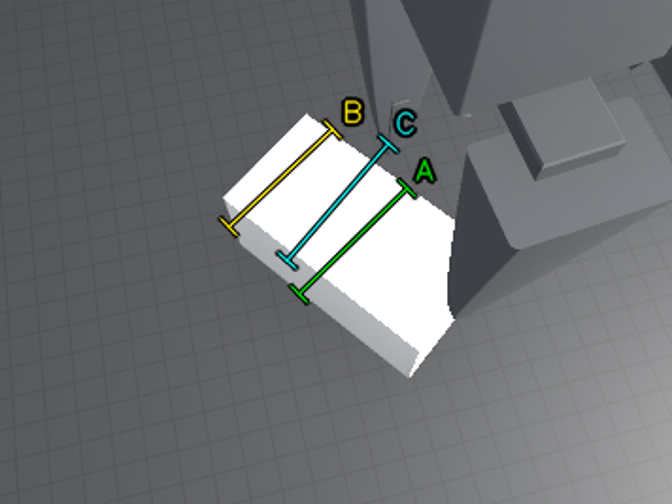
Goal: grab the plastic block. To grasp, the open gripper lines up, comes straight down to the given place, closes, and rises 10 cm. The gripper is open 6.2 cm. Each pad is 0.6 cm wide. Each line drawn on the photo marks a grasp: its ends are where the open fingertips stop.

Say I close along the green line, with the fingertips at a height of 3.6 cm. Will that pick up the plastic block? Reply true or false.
true
